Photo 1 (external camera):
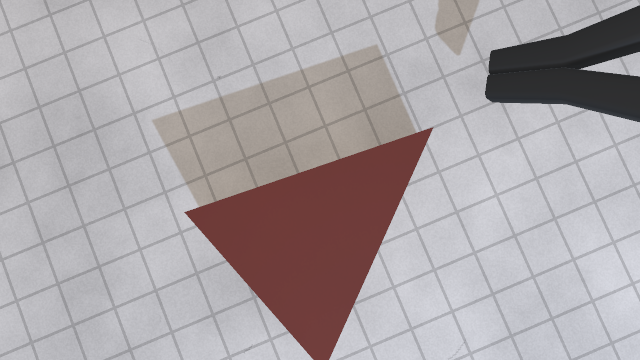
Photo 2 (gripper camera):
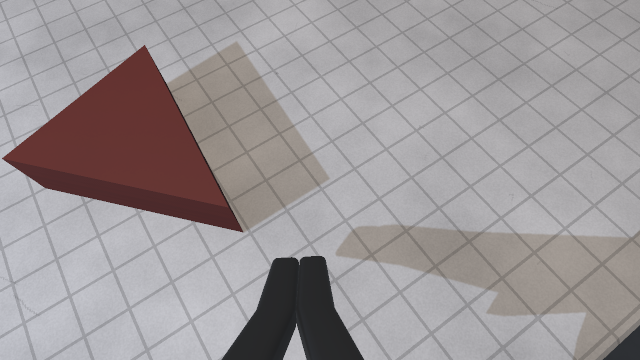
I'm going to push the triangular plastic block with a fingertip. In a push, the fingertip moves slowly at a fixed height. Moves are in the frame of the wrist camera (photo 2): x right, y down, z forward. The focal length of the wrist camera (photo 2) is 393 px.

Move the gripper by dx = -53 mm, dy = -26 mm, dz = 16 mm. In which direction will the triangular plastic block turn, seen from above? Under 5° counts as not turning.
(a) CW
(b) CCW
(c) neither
b

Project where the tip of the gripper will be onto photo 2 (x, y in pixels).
(163, 191)

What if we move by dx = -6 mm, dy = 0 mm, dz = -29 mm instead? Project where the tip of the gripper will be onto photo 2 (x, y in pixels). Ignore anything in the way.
(271, 292)
